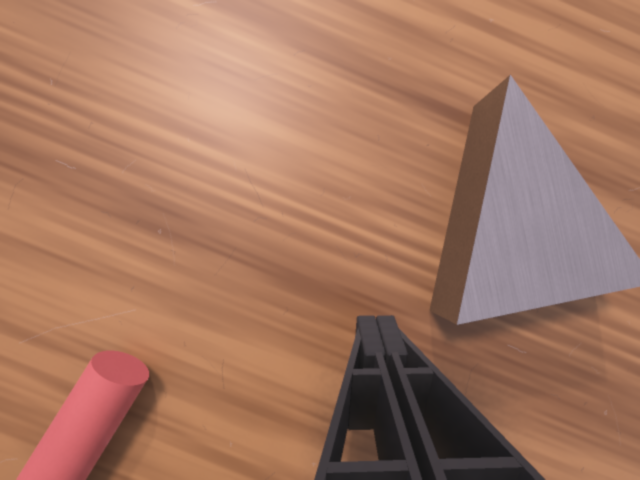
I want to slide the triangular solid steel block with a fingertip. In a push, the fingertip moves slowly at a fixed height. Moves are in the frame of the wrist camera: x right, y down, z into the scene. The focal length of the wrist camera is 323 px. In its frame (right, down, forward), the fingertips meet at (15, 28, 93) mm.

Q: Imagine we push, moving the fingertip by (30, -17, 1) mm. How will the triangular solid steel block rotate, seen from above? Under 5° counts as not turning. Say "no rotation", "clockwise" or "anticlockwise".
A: anticlockwise

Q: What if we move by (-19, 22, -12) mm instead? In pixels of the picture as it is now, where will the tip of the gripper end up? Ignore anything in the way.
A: (305, 442)

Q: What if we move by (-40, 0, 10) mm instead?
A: (242, 329)

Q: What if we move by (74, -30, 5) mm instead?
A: (616, 233)

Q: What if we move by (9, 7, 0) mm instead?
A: (405, 364)

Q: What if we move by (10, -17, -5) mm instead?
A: (414, 283)
